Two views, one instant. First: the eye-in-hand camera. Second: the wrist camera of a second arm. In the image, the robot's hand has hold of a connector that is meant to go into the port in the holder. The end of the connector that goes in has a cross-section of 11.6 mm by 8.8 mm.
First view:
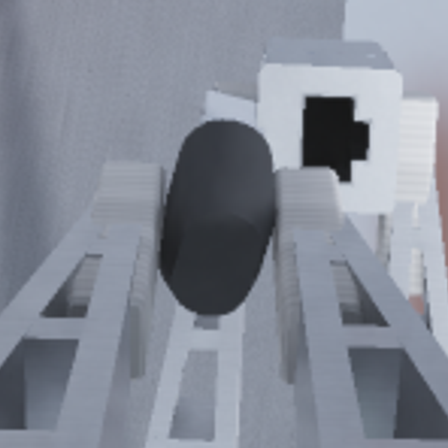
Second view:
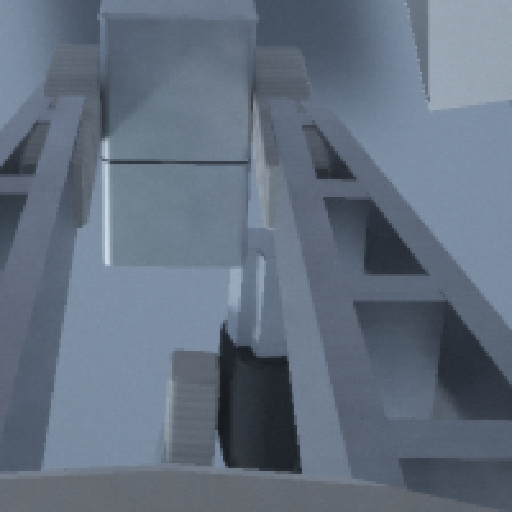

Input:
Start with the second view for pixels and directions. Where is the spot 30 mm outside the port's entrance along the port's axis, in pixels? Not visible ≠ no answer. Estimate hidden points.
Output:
[172, 387]
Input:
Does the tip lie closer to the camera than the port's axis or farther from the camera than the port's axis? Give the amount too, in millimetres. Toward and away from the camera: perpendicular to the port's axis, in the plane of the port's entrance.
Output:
2 mm farther
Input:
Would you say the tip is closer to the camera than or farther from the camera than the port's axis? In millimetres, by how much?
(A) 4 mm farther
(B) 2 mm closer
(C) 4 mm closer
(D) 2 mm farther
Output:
D
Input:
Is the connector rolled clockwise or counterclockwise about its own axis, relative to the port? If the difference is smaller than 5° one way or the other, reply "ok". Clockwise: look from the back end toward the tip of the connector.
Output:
clockwise
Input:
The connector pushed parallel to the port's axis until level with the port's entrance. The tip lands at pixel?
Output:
[275, 222]
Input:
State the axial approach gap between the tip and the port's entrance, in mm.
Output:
3
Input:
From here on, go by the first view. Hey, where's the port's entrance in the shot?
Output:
[327, 139]
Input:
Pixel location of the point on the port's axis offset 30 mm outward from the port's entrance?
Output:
[334, 190]
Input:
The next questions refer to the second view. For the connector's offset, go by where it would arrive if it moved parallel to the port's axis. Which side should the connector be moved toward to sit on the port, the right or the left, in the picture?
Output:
left
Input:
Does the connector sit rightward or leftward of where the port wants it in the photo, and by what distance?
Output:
Rightward, 15 mm
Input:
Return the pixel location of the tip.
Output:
[274, 242]
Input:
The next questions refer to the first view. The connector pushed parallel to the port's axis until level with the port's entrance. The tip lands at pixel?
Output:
[222, 129]
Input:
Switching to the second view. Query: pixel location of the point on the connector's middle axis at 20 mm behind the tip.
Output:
[262, 368]
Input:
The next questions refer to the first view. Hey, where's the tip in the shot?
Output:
[220, 133]
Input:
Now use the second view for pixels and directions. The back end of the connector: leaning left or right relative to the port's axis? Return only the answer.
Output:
left
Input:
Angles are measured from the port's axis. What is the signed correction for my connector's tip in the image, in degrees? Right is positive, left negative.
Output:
-3°
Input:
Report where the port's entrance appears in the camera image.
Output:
[175, 223]
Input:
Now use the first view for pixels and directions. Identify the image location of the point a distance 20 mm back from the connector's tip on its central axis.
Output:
[218, 198]
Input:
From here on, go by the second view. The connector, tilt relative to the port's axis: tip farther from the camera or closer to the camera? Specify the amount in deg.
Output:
12° farther
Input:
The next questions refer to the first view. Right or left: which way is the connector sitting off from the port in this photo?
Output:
left
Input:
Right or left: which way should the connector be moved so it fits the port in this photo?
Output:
right
